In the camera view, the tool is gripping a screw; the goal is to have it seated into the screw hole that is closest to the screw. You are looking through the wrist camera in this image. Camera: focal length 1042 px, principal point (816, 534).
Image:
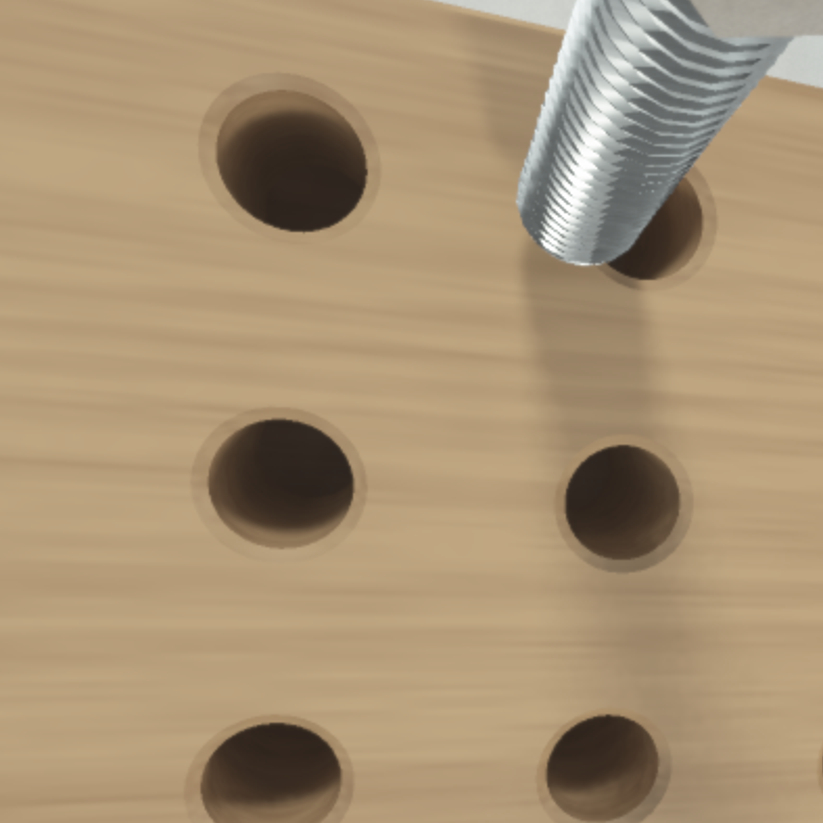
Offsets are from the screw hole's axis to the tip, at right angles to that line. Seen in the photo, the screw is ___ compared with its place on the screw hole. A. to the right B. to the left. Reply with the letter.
B
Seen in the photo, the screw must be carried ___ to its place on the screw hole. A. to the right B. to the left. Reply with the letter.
A
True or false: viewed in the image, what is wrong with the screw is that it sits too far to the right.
False
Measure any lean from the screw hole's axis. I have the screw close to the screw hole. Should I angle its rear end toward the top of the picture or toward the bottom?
Bottom
